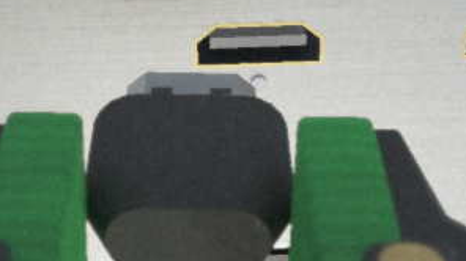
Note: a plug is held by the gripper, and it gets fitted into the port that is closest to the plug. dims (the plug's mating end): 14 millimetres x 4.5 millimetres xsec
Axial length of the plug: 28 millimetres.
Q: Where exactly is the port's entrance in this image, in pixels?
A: (258,44)
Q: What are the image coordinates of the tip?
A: (191,89)
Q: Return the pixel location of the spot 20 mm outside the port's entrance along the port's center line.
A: (276,135)
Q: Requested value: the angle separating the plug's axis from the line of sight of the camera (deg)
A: 29°
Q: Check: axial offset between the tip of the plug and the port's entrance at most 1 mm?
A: no
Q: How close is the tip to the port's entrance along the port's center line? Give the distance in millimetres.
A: 9 mm
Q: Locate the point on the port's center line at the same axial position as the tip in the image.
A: (266,81)
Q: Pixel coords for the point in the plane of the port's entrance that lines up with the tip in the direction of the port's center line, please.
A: (188,51)
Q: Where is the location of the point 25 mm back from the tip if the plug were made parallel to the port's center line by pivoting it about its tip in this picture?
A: (202,225)
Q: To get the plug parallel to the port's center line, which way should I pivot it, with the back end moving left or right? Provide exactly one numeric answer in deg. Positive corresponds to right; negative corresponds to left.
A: 3
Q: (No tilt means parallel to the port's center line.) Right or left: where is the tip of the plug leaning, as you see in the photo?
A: right
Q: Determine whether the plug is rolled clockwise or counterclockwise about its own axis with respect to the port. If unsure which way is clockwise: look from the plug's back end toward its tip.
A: clockwise
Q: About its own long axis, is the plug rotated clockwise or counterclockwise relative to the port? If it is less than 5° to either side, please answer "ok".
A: ok
